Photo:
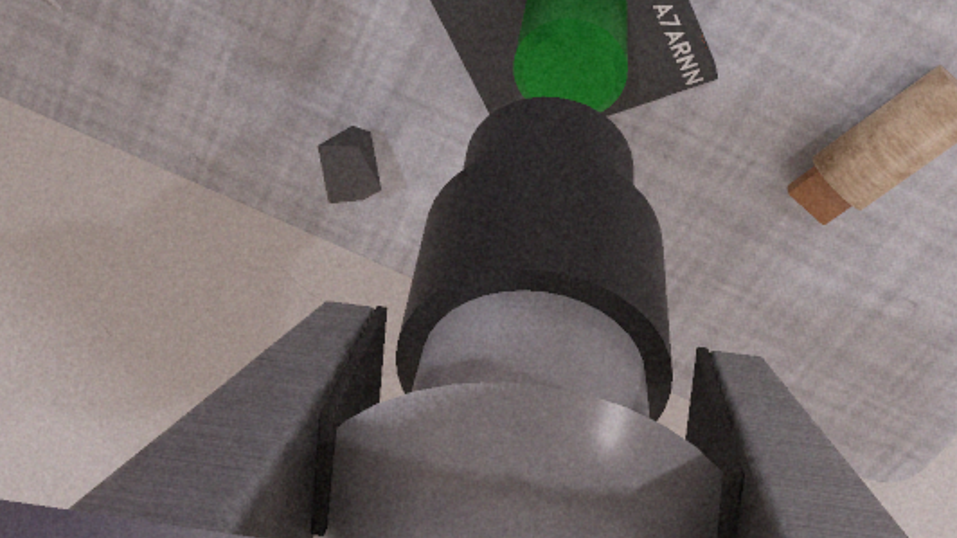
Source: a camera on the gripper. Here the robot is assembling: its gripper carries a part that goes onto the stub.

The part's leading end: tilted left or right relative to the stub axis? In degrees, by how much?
left, 1.2°
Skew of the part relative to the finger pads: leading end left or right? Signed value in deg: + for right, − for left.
-1.1
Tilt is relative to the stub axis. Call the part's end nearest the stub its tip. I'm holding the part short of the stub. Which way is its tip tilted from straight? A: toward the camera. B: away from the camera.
A
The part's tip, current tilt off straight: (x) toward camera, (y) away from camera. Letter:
x
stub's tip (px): (569, 75)
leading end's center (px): (548, 166)
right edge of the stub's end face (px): (615, 80)
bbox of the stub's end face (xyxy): [523, 34, 615, 115]
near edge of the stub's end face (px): (573, 34)
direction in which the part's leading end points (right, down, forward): [0.11, -0.49, 0.86]
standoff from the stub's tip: 29.5 mm
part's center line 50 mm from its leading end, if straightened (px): (518, 427)
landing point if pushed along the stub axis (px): (559, 74)
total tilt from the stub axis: 3.9°
